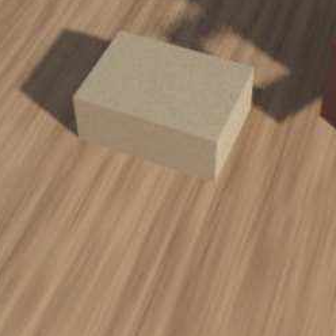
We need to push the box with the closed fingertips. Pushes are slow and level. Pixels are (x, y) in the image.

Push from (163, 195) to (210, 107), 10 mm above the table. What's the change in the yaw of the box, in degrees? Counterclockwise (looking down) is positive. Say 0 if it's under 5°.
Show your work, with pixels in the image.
In the image, it goes mostly up.
The center of mass is at (165, 103).
The push's line passes right of the center of mass.
Pushing up, right of the center of mass, turns it counterclockwise.
Answer: 48
